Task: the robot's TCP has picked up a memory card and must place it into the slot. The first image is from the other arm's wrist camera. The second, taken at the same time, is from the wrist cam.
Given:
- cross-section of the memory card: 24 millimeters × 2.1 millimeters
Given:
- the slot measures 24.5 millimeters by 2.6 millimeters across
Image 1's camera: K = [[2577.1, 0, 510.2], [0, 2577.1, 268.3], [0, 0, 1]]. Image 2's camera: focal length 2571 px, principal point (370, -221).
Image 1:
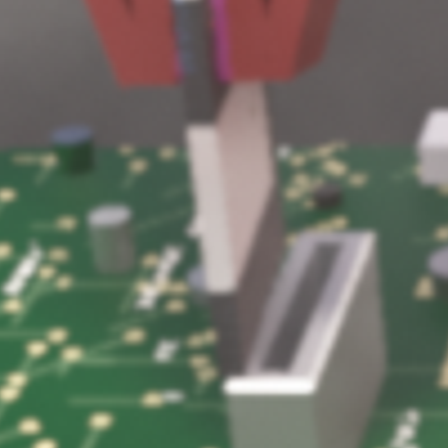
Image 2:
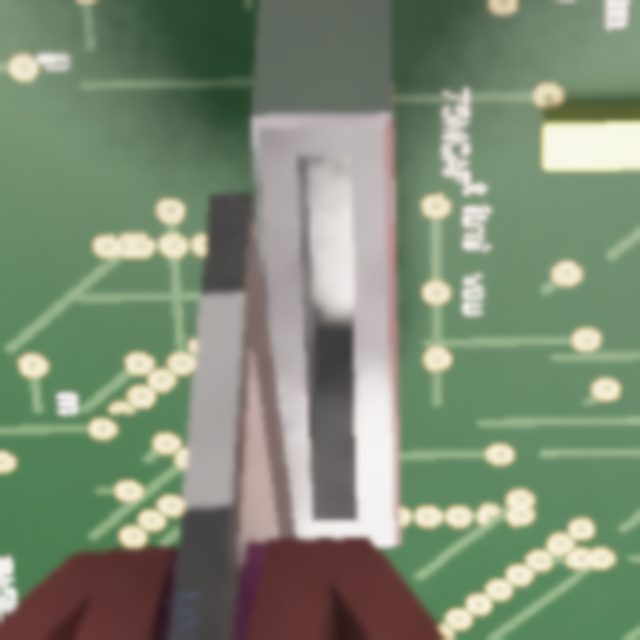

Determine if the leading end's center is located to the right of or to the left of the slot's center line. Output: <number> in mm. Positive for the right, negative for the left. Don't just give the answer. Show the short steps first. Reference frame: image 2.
Leading end at (256, 374), slot at (329, 347)
Gap along the axis ≈ 0.1 mm
Pushed straight in, it lands at (256, 372)
Its miss has a component of 72.4 px to the left
Scale that way ≈ 19.34 px/mm
Offset = 72.4 / 19.34 = 3.7 mm
Answer: -3.7
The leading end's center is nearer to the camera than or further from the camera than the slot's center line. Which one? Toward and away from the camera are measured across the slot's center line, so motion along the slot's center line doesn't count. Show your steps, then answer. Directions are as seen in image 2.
Image 2: leading end at (256, 374), slot at (329, 347)
Image 1: leading end at (254, 310), slot at (303, 303)
Let g be the gap along the axis, d the offset away from image 2's camera, and s the offset to the right in image 2
s ≈ -3.7 mm
In image 2 it looks 1.5 mm out along the axis: 0.66 g + 0.75 d + 0.02 s = 1.5
In image 1 it looks -0.2 mm out along the axis: 0.9 g - 0.42 d - 0.13 s = -0.2
Solving: g = 0.2 mm, d = 2.0 mm
Answer: further
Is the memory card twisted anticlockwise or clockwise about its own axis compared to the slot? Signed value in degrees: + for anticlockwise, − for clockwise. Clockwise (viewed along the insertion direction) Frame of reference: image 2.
4
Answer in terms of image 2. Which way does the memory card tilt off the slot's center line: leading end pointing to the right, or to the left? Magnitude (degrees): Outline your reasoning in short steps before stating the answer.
Leading end at (256, 374)
10 mm back along its center line: (248, 516)
If it were straight, that would be at (248, 516)
The difference has a component of 0.0 px to the right
At about 20.67 px/mm, that's 0.0 / 20.67 = 0.0 mm
Its tail end leans asin(0.0 / 10) = 0° that way
Answer: 0 degrees
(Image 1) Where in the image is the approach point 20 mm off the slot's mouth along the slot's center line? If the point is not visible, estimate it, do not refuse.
(280, 80)
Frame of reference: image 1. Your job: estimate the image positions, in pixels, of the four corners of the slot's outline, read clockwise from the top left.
(316, 240), (345, 240), (290, 373), (257, 372)
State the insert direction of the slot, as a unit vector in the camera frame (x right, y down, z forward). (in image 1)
[0.06, 0.90, 0.43]
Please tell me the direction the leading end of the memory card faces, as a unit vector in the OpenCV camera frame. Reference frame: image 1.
[0.06, 0.90, 0.43]
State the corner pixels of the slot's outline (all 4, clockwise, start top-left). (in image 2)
(296, 155), (349, 154), (360, 522), (311, 522)
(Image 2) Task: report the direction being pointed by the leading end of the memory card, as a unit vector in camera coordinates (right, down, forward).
[0.00, -0.48, 0.88]
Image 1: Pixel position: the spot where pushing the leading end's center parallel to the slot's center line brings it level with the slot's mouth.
(254, 312)
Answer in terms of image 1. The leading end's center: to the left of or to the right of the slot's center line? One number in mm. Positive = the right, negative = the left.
-4.1
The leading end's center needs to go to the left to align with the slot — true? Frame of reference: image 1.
no
